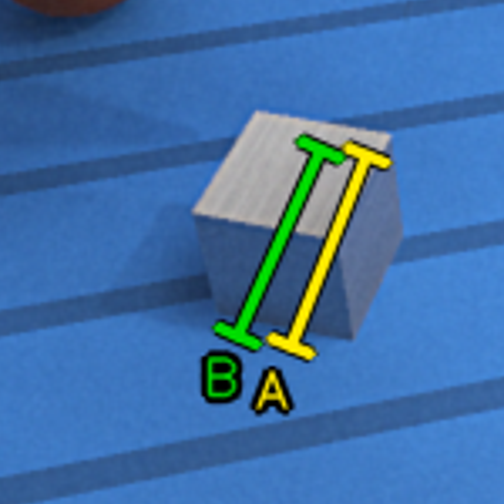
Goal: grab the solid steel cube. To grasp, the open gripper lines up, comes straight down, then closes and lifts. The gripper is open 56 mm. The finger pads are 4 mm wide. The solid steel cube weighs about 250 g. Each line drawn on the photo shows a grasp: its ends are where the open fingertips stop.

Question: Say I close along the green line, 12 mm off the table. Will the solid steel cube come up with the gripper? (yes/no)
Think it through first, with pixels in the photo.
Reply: Open fingertips: [237, 335] and [320, 149]
Way in: clear.
The fingers overlap it by 20 mm from their tips.
Width at the pads: 31 mm
Once gripped, the pads press on it head-on.
Weight: about 250 g
Center of mass: [304, 224], 6 mm horizontally from the middle of where it's gripped
The pads can hold that.
Answer: yes
